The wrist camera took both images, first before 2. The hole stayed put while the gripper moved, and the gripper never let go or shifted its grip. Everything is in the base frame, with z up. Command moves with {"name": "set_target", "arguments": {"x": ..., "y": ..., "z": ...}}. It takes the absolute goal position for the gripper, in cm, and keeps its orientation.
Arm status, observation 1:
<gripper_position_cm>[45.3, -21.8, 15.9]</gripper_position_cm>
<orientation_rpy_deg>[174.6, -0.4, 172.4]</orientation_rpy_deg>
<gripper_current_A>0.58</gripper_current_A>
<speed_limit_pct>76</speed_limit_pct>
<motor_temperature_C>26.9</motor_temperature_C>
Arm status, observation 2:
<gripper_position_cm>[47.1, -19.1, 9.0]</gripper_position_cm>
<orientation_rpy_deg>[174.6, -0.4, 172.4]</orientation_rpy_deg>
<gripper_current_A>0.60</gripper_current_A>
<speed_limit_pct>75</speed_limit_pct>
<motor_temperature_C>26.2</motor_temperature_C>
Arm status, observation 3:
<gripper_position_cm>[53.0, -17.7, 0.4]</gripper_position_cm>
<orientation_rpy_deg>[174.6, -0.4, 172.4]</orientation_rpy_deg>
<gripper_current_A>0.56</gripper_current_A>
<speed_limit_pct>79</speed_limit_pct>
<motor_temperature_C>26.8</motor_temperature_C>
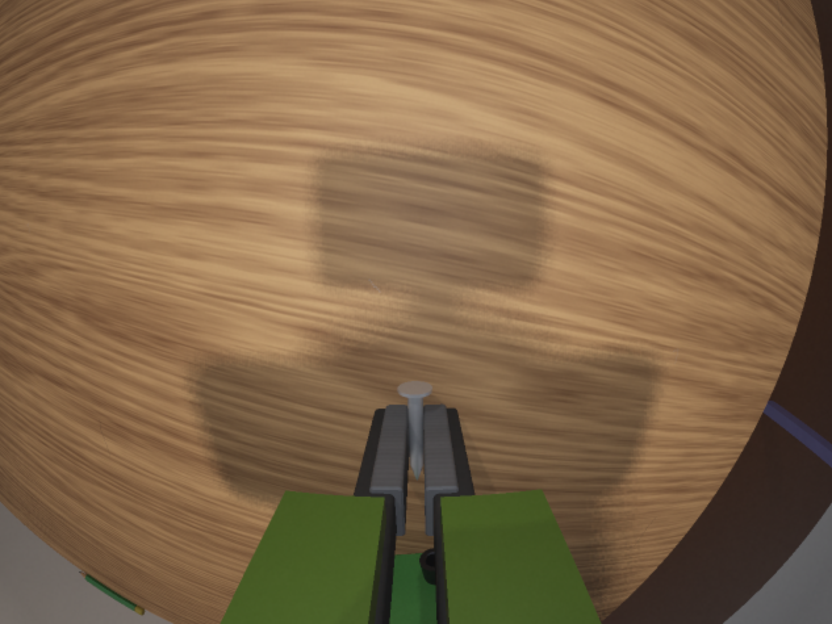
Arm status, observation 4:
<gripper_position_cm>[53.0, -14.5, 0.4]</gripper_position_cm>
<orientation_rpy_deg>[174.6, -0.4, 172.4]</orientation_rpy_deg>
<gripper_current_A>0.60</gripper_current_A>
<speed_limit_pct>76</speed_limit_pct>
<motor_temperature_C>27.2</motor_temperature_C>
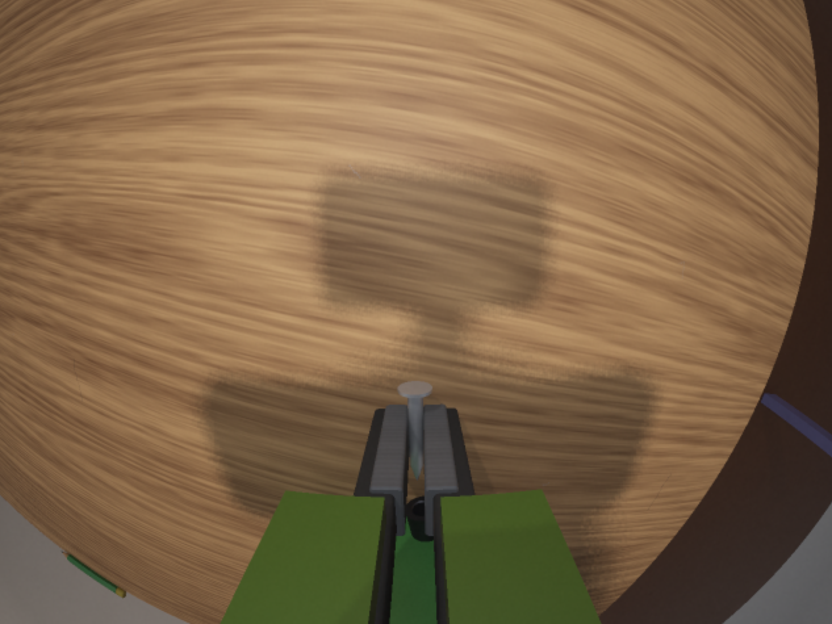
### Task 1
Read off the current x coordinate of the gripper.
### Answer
53.0 cm
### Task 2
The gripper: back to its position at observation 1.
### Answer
{"name": "set_target", "arguments": {"x": 45.3, "y": -21.8, "z": 15.9}}
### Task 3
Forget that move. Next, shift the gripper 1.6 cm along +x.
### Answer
{"name": "set_target", "arguments": {"x": 54.6, "y": -14.5, "z": 0.4}}
